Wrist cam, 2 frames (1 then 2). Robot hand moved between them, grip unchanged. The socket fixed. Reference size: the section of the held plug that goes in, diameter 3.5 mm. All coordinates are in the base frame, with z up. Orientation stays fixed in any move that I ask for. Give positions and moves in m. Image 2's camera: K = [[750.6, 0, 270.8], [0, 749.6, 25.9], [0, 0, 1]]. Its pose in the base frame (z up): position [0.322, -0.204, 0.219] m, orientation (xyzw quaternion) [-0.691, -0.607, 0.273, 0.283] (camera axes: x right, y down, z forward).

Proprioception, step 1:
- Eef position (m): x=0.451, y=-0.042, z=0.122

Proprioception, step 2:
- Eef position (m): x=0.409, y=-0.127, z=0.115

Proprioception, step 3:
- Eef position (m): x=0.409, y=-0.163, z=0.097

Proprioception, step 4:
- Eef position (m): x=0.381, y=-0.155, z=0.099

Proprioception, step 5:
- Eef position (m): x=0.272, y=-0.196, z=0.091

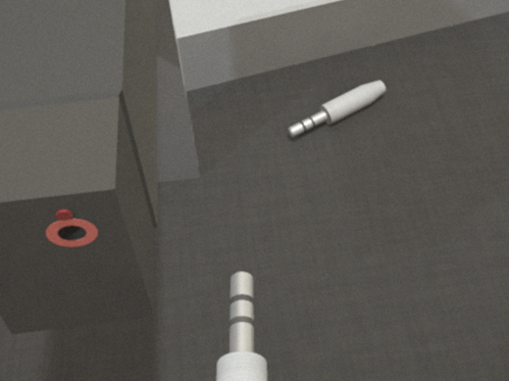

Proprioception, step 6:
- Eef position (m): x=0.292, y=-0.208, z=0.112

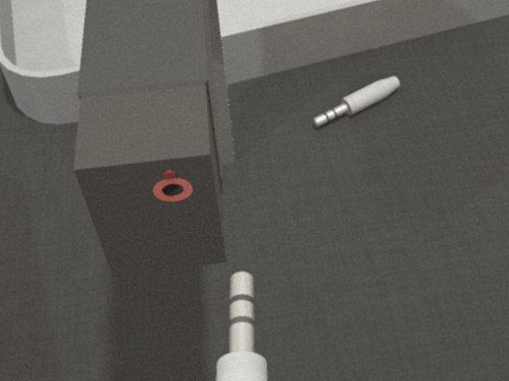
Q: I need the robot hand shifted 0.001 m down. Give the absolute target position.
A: x=0.292, y=-0.208, z=0.111
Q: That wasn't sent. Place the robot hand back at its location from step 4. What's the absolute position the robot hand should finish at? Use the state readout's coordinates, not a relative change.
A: x=0.381, y=-0.155, z=0.099
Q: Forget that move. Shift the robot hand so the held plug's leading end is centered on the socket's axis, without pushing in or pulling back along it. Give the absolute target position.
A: x=0.292, y=-0.219, z=0.108
